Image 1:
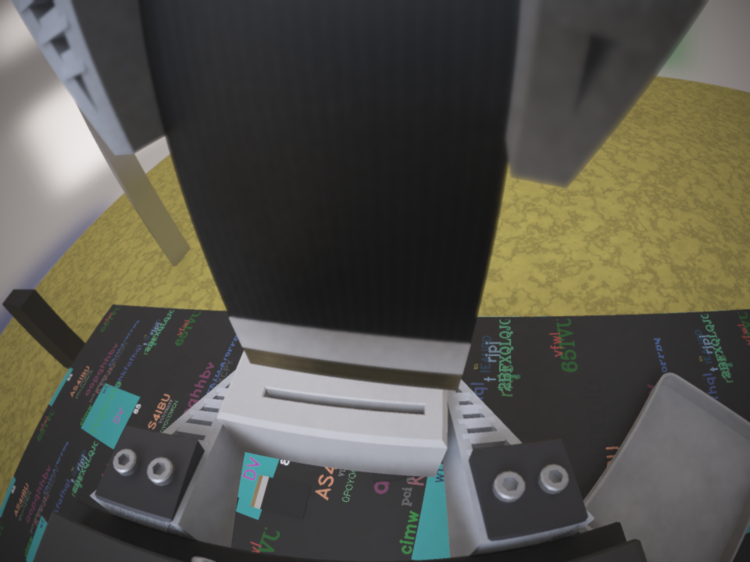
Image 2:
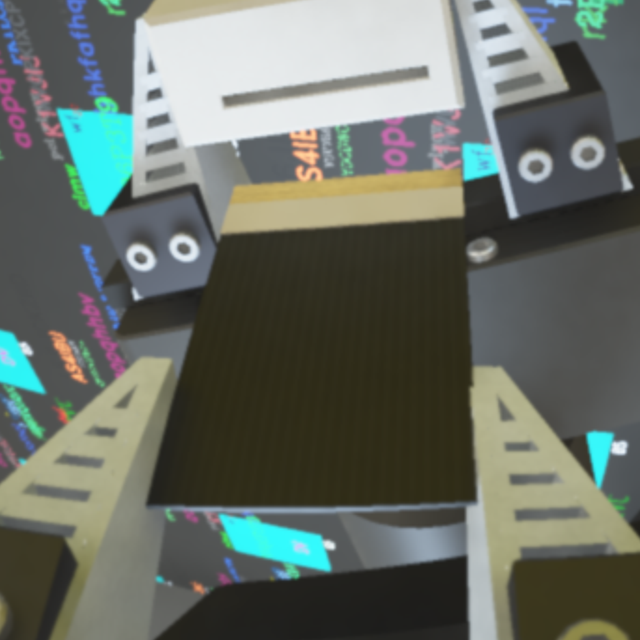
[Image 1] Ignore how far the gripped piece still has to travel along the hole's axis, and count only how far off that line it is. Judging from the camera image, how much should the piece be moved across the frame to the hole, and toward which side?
1.8 mm toward the left
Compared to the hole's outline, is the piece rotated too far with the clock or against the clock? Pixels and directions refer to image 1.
with
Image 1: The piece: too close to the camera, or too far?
Too close
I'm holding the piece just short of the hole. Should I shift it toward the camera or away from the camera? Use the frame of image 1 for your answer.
I should shift it away from the camera.
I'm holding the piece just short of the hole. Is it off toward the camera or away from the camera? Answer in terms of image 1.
It's off toward the camera.
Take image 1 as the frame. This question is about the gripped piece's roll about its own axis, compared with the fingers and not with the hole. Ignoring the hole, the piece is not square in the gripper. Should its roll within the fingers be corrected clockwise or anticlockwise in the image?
Clockwise
